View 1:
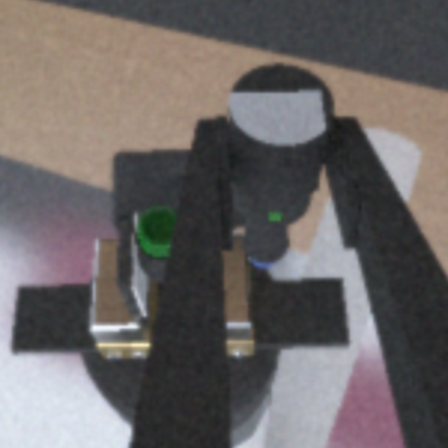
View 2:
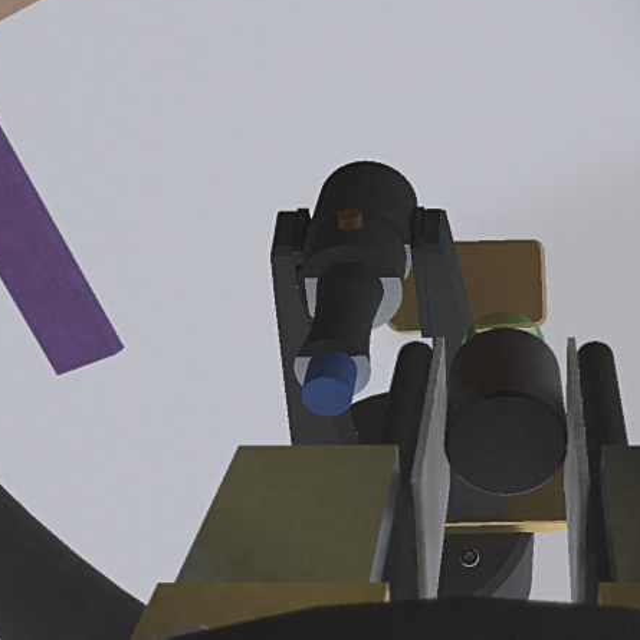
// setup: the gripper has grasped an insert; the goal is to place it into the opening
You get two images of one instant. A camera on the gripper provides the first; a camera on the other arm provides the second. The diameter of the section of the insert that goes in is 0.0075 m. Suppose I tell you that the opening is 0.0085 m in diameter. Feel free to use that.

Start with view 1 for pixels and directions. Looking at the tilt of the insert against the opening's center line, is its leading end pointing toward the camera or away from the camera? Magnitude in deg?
toward, 8°

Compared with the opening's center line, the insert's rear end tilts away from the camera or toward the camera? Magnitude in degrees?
away, 8°

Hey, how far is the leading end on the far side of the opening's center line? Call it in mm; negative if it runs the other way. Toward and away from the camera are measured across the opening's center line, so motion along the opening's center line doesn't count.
-9

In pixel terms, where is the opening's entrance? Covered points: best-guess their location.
(160, 225)

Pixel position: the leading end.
(263, 254)

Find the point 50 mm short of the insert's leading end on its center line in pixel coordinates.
(278, 132)

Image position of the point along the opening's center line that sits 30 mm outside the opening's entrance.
(152, 173)

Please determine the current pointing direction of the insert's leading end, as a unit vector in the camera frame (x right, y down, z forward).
[0.01, 0.62, 0.78]

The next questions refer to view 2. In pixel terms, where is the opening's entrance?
(503, 347)

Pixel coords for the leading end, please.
(326, 397)

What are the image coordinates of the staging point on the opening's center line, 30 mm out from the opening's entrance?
(501, 261)

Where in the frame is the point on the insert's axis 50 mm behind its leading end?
(363, 228)

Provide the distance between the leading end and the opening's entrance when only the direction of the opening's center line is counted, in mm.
3 mm

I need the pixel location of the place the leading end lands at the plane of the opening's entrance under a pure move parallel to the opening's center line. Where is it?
(323, 408)

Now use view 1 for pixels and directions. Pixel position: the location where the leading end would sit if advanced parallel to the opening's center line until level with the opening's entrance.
(263, 258)

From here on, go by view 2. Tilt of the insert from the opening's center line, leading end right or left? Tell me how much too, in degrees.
right, 1°

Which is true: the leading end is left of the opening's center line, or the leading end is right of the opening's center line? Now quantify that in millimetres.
left, 24 mm

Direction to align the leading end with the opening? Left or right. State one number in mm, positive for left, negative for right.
-24
